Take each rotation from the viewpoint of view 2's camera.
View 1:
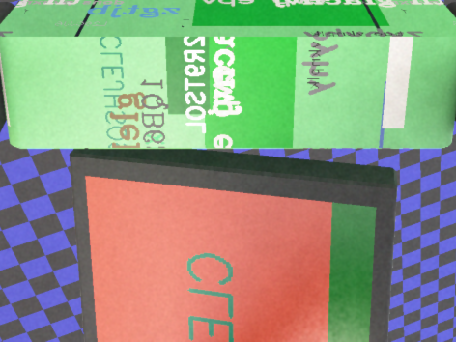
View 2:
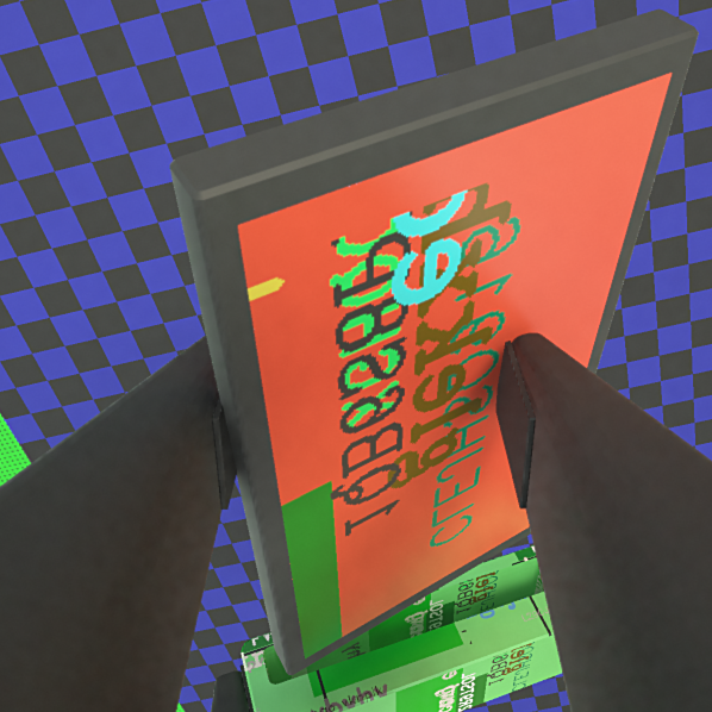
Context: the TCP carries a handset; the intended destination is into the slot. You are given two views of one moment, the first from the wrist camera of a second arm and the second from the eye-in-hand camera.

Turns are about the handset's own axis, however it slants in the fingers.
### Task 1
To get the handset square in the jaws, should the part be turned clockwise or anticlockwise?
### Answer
Clockwise
